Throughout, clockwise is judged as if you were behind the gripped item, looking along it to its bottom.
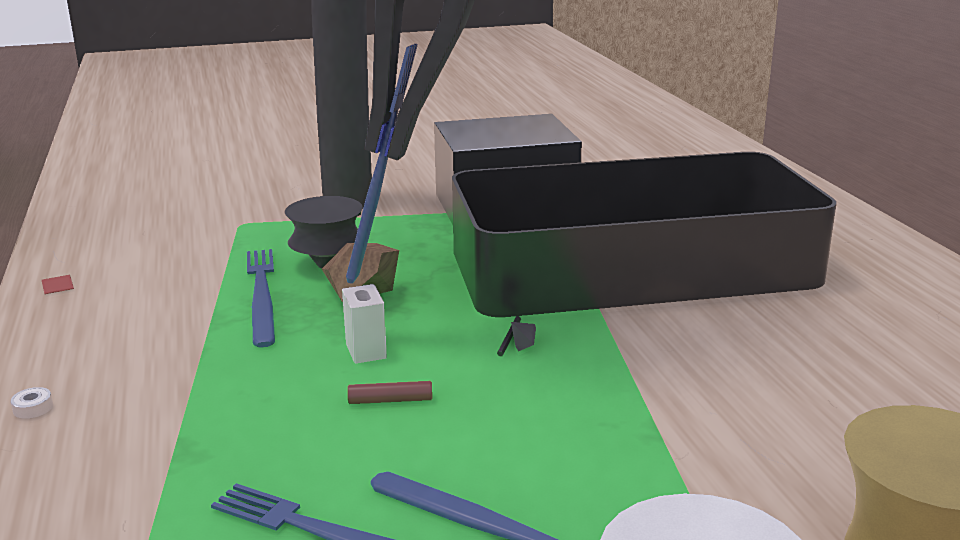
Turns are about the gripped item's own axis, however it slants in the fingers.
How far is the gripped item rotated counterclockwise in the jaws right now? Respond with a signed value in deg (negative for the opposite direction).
0
